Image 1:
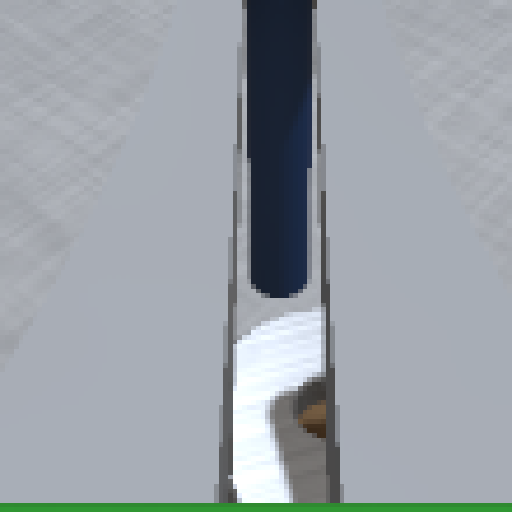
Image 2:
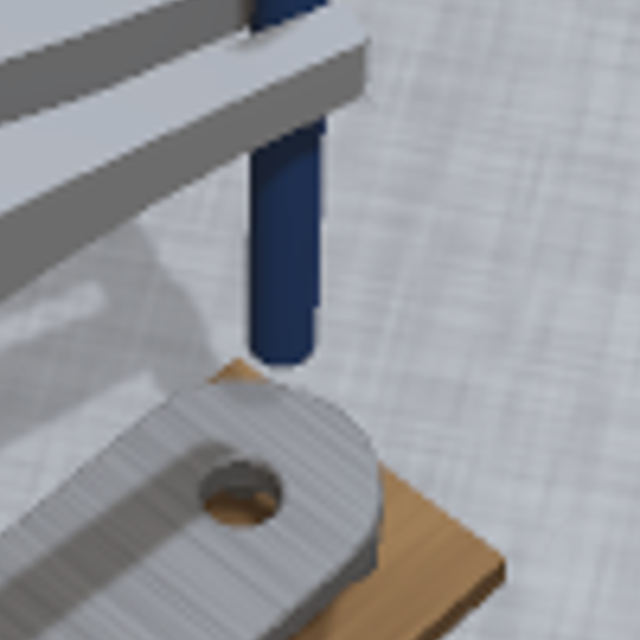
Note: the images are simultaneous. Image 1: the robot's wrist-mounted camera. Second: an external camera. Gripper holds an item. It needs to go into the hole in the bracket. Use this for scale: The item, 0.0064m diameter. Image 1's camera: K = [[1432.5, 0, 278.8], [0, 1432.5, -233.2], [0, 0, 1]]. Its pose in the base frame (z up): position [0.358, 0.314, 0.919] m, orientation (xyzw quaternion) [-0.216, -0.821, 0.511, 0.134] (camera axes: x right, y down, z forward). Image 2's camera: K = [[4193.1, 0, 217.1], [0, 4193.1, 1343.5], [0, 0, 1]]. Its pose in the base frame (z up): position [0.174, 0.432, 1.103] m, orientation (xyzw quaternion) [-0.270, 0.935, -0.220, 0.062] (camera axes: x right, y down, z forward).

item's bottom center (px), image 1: (279, 275)
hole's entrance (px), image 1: (330, 405)
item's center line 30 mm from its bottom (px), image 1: (279, 48)
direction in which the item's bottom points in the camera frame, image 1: [0.00, 0.90, 0.44]
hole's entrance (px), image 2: (240, 491)
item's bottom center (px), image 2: (281, 340)
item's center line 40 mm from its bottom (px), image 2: (290, 20)
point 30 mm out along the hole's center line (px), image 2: (243, 272)
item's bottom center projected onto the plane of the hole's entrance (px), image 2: (279, 420)
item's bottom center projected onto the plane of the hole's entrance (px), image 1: (279, 351)
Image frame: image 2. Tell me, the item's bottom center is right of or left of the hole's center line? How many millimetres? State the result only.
right, 3 mm
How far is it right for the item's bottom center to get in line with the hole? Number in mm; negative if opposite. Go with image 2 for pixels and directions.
-3
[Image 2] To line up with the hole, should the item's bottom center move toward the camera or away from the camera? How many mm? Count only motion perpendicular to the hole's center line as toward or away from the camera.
toward, 8 mm
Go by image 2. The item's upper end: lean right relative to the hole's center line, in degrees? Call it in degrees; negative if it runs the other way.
0.0
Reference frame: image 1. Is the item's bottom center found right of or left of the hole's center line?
left
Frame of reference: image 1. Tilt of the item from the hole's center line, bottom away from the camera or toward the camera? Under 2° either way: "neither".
neither
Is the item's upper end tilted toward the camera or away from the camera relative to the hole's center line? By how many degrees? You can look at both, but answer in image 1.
0.0°
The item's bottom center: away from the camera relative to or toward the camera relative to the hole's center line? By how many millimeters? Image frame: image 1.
away, 7 mm
